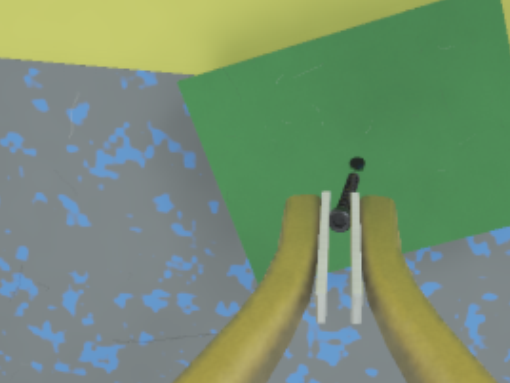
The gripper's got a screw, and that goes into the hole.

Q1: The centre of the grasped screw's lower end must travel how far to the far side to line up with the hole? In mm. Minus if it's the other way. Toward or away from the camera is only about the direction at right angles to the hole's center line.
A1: 0.4
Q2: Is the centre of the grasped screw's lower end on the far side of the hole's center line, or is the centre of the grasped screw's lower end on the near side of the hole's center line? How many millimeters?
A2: near side, 0.4 mm
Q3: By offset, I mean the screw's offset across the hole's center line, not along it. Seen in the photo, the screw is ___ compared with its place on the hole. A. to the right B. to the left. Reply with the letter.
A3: B
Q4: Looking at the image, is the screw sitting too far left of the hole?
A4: Yes
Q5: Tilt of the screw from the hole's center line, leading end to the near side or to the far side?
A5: far side
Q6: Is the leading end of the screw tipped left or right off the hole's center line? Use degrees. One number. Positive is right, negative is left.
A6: 7
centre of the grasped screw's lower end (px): (353, 178)
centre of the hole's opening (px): (357, 164)
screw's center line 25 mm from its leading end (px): (340, 220)
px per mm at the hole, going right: 4.0
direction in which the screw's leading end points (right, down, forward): [0.13, -0.35, 0.93]
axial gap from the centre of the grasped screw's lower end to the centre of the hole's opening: 10.3 mm
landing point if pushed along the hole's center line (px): (353, 163)
